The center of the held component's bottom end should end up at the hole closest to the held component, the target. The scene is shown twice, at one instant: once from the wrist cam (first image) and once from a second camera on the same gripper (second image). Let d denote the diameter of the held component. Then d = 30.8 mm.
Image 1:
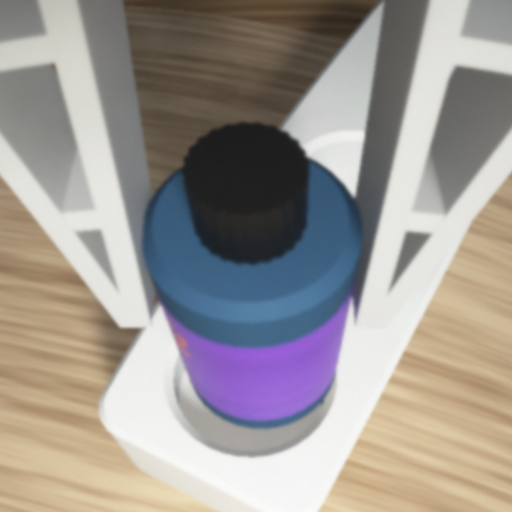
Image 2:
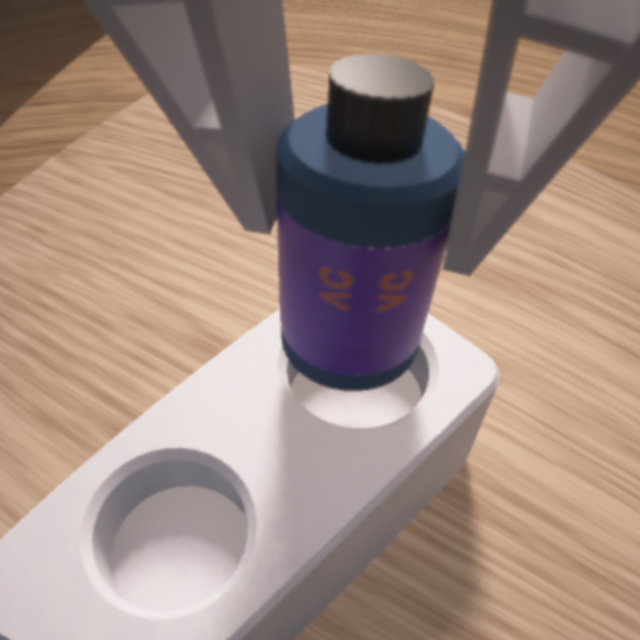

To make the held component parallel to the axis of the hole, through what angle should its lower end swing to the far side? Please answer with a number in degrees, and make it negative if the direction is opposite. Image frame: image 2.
-2
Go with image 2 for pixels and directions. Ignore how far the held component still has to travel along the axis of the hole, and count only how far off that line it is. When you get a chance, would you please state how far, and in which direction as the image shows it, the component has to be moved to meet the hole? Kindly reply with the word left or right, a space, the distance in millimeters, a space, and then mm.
right 2.4 mm
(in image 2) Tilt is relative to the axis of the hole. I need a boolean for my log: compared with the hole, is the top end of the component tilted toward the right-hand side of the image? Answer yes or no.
yes
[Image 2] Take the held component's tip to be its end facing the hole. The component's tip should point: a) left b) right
b
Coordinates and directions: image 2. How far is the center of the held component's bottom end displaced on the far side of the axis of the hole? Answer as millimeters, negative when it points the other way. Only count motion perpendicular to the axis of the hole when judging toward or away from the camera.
0.4
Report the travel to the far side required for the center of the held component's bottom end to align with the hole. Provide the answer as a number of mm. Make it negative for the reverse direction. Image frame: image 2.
-0.4
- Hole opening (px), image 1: (250, 374)
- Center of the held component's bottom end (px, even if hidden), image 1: (262, 361)
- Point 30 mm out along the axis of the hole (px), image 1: (249, 317)
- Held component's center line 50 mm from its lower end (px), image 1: (251, 231)
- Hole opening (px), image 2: (358, 362)
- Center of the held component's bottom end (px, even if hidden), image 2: (349, 340)
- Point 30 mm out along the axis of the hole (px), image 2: (366, 268)
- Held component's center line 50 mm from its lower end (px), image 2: (372, 155)
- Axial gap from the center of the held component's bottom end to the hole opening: 7.3 mm
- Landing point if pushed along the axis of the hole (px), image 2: (348, 359)
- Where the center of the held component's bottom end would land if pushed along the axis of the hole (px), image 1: (261, 373)
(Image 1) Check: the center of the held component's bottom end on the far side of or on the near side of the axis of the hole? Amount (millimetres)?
Far side, 0.1 mm
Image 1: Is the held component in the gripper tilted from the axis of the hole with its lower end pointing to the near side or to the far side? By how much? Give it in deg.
Near side, 1 deg
